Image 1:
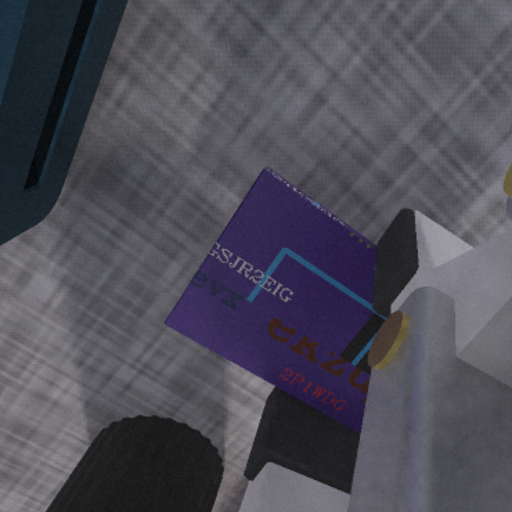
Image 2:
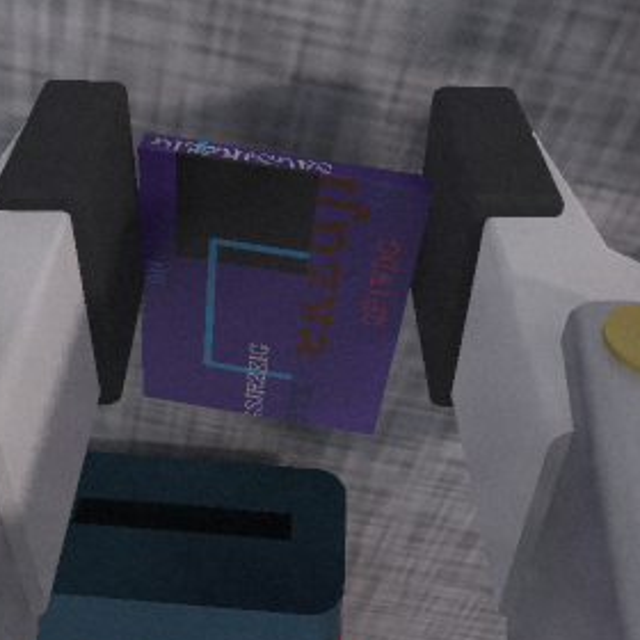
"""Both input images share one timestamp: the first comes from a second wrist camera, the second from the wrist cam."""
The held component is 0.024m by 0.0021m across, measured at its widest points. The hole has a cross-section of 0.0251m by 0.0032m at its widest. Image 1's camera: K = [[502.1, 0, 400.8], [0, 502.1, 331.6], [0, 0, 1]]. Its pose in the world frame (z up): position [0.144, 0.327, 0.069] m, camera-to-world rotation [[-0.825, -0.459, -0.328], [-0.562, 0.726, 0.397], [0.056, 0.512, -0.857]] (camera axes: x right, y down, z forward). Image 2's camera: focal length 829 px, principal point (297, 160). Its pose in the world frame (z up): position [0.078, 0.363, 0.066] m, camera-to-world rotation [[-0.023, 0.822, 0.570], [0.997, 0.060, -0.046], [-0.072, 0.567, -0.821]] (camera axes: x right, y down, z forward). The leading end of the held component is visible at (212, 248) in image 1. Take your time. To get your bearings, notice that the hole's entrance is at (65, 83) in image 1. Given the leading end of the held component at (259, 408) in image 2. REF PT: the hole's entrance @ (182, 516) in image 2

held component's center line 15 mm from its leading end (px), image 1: (316, 314)
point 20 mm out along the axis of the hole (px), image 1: (250, 193)
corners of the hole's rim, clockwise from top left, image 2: (79, 495), (291, 512), (289, 538), (71, 520)
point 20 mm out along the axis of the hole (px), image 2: (171, 403)
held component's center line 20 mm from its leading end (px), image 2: (274, 268)
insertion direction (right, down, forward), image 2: [-0.02, 0.82, 0.57]
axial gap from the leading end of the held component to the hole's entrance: 19.0 mm
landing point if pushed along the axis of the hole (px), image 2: (259, 514)
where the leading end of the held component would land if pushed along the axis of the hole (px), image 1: (46, 158)
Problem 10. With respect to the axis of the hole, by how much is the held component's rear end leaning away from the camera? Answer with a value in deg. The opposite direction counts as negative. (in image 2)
-2
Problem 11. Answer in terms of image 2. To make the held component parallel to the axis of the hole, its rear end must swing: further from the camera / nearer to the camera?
further
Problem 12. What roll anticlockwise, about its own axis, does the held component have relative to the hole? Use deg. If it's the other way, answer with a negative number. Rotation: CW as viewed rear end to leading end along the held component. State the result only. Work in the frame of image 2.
-3
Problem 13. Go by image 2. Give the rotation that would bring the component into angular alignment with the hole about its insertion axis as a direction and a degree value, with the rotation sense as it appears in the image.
anticlockwise 3 deg
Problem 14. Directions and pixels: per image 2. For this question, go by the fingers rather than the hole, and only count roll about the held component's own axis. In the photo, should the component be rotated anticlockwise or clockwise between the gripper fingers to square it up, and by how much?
It should be rotated 8° anticlockwise between the fingers.
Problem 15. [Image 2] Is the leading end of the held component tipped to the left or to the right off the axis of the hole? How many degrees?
4° left
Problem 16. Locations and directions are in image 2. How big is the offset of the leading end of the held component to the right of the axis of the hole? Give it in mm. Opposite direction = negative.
8.9
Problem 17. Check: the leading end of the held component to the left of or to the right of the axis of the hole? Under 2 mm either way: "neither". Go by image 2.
right
